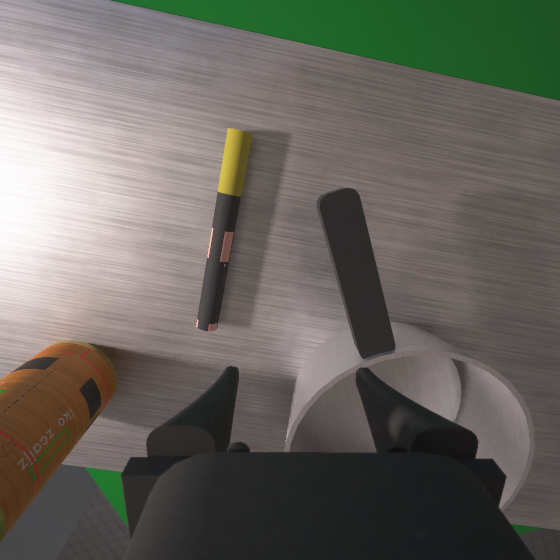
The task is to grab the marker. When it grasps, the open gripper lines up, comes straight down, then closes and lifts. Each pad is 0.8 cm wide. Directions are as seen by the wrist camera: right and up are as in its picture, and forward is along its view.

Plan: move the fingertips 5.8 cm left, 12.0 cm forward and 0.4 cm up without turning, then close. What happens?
It's held firmly, and lifts cleanly.
